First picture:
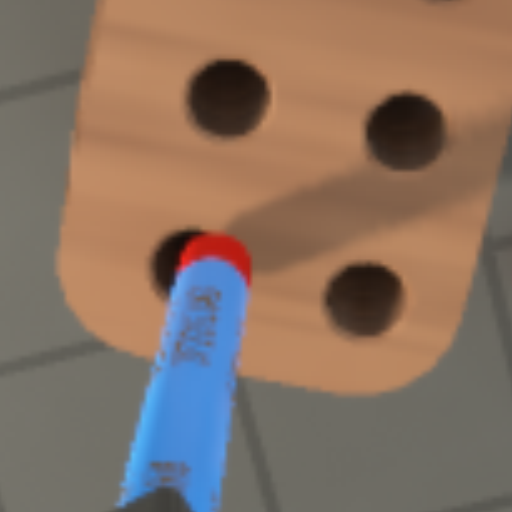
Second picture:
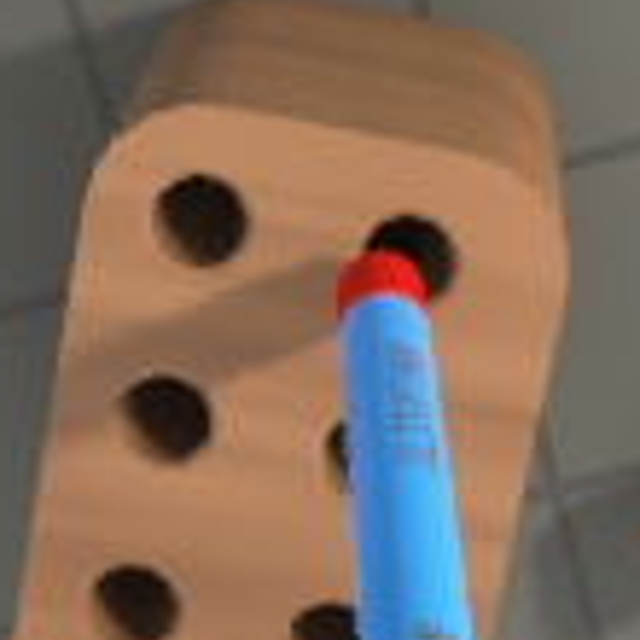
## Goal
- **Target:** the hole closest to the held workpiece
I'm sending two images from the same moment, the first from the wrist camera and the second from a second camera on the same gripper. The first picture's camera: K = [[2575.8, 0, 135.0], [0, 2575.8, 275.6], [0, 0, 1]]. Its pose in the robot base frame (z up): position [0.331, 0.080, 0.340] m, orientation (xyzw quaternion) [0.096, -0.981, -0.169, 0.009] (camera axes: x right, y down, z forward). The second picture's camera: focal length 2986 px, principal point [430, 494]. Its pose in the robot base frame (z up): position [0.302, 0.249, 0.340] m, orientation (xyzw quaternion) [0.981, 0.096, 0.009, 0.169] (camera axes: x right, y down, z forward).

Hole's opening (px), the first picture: [193, 268]
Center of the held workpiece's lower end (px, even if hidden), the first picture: [216, 265]
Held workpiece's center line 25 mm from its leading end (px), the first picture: [204, 326]
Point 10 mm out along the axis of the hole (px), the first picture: [193, 298]
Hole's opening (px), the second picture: [406, 264]
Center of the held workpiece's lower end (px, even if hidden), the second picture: [379, 288]
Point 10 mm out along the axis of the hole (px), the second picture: [404, 292]
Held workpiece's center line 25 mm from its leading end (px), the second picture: [389, 386]
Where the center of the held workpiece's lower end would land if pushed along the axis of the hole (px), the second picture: [380, 279]
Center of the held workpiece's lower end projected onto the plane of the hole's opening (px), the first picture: [215, 256]
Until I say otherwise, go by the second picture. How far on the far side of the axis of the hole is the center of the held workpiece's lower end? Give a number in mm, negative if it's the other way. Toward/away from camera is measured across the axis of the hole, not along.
+1.8
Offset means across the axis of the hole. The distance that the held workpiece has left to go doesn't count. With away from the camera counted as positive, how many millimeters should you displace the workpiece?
-1.8 mm
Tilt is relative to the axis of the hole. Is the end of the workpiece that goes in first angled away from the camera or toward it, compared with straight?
toward
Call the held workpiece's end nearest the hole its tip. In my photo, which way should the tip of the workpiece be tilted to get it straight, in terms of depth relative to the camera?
Away from the camera
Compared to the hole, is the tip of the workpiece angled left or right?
Left.
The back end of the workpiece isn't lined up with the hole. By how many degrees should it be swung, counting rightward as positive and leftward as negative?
-4.2°
